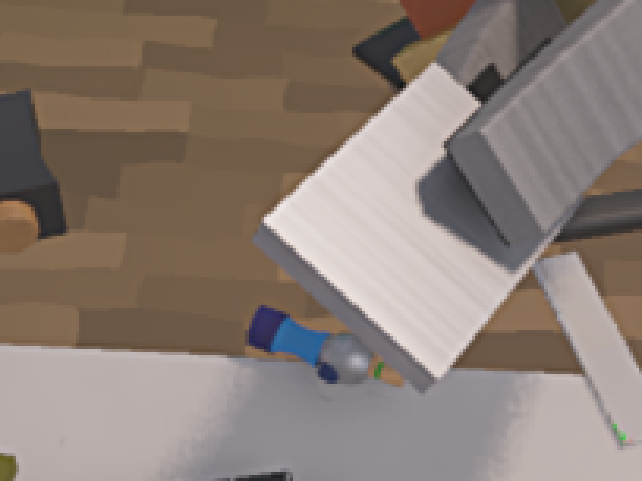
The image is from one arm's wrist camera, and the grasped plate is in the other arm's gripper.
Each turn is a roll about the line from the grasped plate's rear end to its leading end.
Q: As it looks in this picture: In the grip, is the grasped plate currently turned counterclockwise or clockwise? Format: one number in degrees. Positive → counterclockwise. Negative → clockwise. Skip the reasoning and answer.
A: 21

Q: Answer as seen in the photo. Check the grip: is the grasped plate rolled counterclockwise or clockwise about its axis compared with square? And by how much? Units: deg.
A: Counterclockwise, 21 deg

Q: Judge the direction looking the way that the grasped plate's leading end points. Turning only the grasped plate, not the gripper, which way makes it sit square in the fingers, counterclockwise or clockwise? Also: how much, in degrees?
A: Counterclockwise, 21 deg
